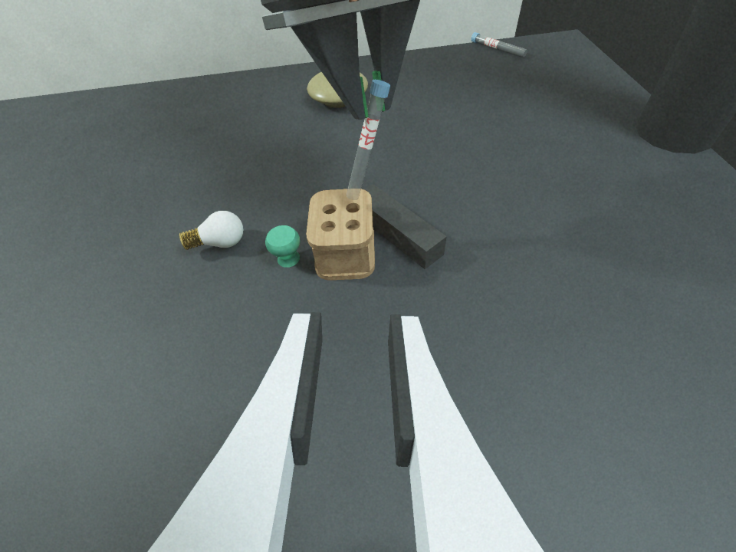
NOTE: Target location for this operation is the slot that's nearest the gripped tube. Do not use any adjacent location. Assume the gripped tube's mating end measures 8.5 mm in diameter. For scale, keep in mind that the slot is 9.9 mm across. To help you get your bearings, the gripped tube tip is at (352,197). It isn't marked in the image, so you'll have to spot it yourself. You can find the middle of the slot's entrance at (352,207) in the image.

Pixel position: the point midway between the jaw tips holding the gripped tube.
(373,114)
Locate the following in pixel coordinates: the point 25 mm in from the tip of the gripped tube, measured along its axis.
(361,162)
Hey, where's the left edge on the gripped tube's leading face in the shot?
(346,196)
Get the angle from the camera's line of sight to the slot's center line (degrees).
47
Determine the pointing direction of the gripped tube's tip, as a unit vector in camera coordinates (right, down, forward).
[-0.25, 0.75, 0.62]
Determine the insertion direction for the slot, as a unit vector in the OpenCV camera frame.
[0.06, 0.60, 0.80]
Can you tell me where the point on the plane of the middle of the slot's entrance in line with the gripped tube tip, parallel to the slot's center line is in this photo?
(353,207)
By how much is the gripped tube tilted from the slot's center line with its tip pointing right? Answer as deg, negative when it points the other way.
-19
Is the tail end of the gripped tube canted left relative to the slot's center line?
No
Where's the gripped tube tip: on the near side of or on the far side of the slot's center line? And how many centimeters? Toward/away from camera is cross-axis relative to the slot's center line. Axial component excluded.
0.04 cm to the far side
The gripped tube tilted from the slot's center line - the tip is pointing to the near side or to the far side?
Near side
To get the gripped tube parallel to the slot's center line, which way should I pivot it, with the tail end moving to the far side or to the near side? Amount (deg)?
12 degrees to the near side
